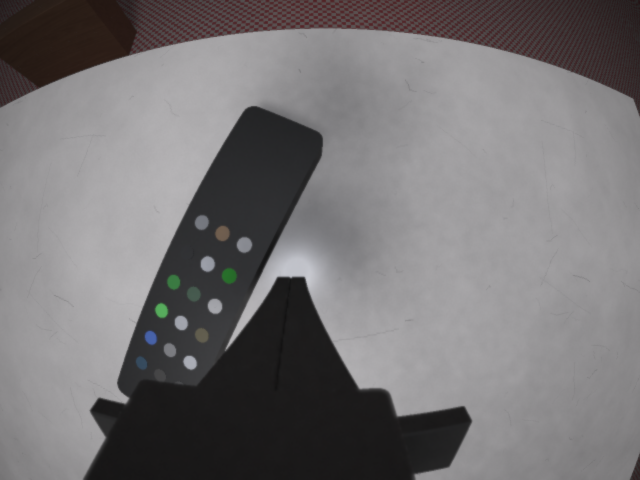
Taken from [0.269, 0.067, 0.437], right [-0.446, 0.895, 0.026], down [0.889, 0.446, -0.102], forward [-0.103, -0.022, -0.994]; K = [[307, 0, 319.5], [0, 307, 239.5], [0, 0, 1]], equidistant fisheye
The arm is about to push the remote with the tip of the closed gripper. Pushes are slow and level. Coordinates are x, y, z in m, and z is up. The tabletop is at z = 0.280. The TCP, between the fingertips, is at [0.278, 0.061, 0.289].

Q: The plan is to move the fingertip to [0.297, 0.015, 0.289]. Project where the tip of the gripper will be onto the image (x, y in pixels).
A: [194, 272]

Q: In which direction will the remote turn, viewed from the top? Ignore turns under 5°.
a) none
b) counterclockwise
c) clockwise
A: a
